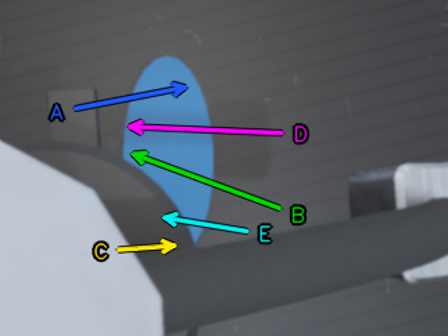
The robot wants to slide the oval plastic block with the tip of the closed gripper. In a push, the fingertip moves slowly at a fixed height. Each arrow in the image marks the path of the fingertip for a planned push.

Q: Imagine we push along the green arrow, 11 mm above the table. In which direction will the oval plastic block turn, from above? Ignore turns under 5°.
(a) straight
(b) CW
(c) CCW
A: b
